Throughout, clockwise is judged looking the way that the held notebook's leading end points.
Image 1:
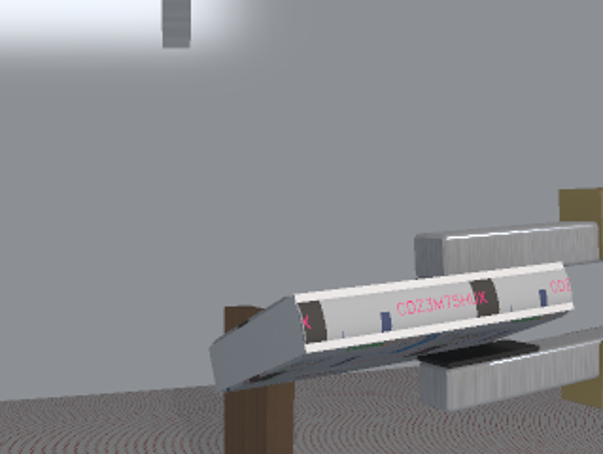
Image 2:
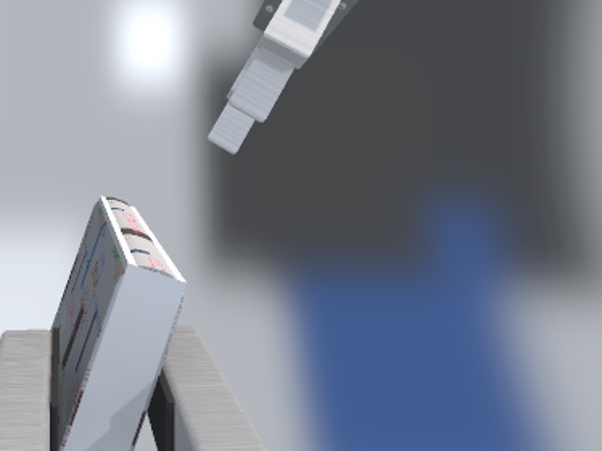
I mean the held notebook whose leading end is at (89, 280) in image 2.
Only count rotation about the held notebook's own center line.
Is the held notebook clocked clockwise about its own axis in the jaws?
Yes
